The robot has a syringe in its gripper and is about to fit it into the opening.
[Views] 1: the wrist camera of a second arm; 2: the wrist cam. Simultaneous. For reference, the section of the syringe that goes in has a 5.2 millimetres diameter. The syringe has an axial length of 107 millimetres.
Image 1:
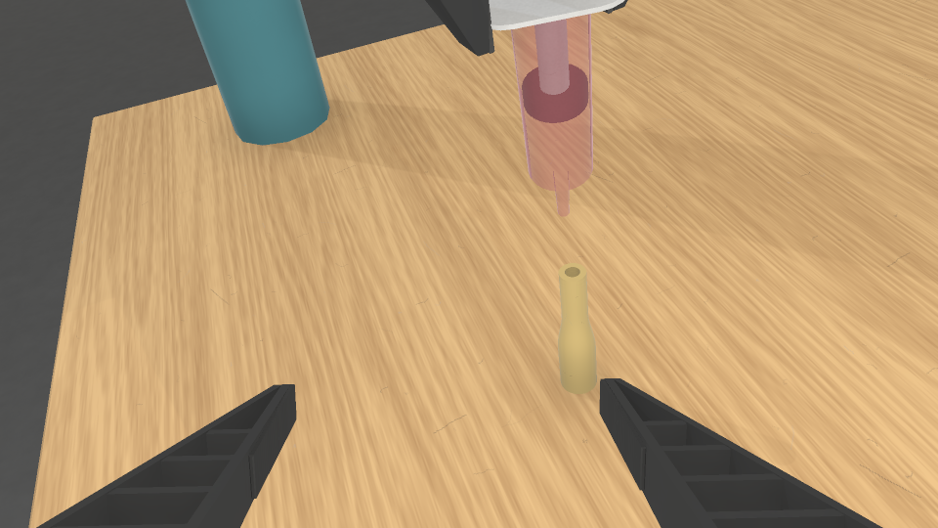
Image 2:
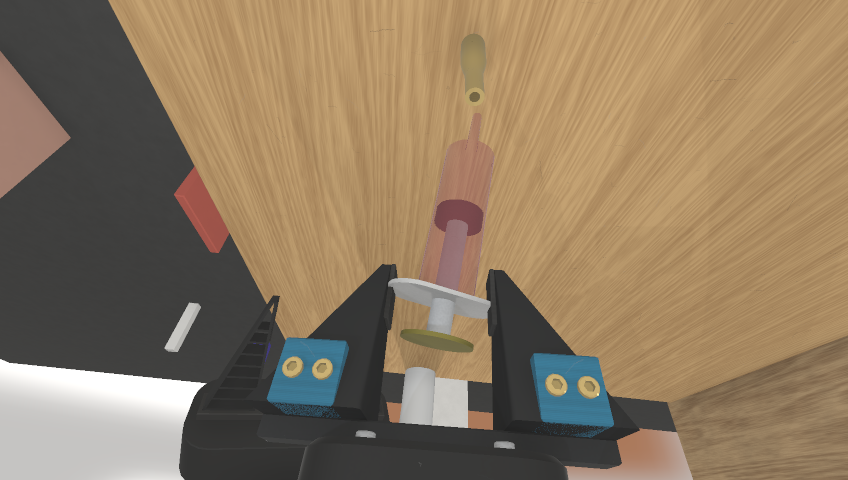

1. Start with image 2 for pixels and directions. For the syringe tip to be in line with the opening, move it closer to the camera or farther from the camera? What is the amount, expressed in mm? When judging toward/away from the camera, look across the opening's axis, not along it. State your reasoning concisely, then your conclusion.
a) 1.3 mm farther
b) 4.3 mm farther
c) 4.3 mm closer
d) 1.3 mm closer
Image 2: tip at (477, 116), opening at (474, 97)
Image 1: tip at (563, 212), opening at (572, 272)
Let g be the gap along the axis, d the offset away from image 2's camera, and s the offset to the right in image 2
s ≈ 0.9 mm
In image 2 it looks 8.5 mm out along the axis: 0.49 g + 0.87 d = 8.5
In image 1 it looks 21.5 mm out along the axis: 0.76 g - 0.52 d + 0.4 s = 21.5
Solving: g = 24.9 mm, d = -4.3 mm
Final answer: b
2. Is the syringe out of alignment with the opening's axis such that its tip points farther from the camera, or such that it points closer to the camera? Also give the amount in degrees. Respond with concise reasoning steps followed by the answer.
If it were straight, the syringe would be seen about 32° from end-on
It's seen about 45° from end-on
Its back end leans 45 - 32 = 13° farther from the camera, so its tip points closer to the camera
Final answer: closer, 13 degrees
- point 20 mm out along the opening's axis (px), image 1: (570, 229)
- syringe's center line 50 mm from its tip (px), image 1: (556, 108)
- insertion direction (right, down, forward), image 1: [0.13, 0.76, 0.63]
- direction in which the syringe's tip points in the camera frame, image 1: [0.15, 0.57, 0.81]
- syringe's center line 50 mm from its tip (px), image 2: (461, 205)
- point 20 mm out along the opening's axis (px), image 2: (475, 118)
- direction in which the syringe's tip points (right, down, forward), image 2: [0.20, -0.89, 0.42]
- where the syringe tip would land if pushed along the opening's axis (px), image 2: (476, 89)
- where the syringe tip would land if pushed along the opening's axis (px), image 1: (567, 265)
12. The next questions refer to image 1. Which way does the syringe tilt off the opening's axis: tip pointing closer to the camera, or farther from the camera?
farther
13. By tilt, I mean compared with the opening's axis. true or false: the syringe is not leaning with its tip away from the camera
false
